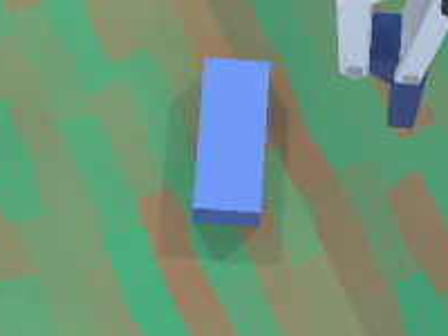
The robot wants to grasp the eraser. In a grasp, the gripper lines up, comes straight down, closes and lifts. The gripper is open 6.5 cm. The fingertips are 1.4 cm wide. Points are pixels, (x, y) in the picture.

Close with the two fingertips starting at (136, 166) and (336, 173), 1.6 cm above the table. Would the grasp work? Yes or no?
No
